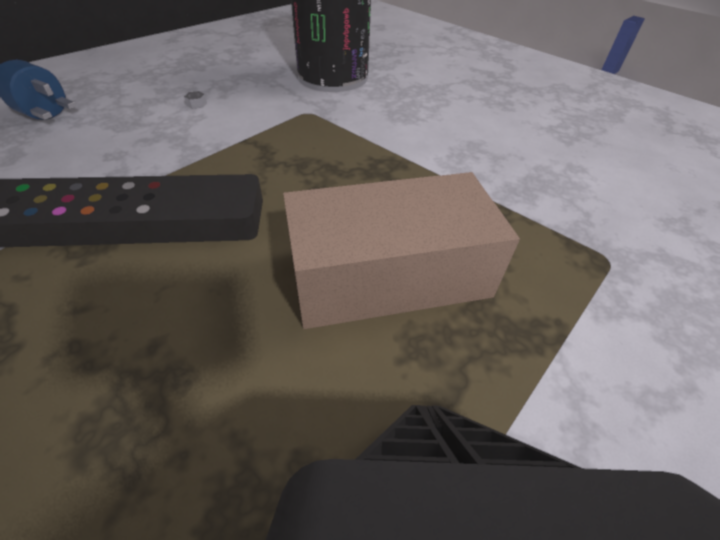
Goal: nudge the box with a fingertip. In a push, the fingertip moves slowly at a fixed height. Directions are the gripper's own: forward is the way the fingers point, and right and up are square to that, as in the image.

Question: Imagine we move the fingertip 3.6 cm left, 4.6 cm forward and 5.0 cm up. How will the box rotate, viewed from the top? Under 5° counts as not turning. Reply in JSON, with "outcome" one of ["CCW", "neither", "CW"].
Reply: {"outcome": "CW"}

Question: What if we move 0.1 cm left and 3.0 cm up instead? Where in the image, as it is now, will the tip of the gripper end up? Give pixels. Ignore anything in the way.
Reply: (425, 345)

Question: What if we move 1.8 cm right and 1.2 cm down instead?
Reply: (467, 445)

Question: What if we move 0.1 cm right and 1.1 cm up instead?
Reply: (428, 389)

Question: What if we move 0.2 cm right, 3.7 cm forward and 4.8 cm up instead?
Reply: (421, 295)
